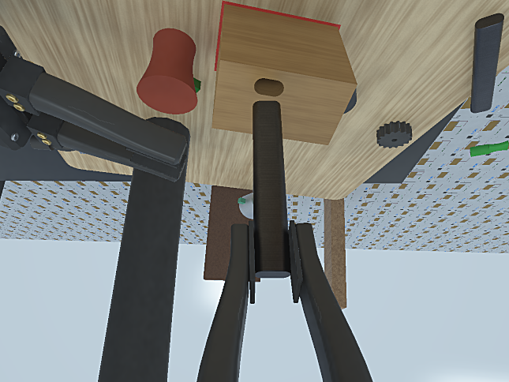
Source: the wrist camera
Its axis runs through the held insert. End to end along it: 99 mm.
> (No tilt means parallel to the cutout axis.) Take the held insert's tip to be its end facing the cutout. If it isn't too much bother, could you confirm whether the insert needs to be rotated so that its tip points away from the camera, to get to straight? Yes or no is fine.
Yes

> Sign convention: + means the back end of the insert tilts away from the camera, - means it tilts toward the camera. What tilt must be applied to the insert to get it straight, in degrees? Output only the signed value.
-7

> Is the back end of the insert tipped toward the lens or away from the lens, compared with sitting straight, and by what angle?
Away from the lens, 7°

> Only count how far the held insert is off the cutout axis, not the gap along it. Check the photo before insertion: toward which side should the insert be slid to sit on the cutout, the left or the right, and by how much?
The right, 2.1 mm

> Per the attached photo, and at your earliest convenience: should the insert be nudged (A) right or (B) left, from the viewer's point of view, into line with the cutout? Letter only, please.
A

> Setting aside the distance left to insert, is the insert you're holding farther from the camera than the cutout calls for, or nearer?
Farther

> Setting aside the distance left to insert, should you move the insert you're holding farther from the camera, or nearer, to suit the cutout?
Nearer

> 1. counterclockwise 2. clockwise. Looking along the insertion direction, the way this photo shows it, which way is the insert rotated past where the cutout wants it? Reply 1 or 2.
1
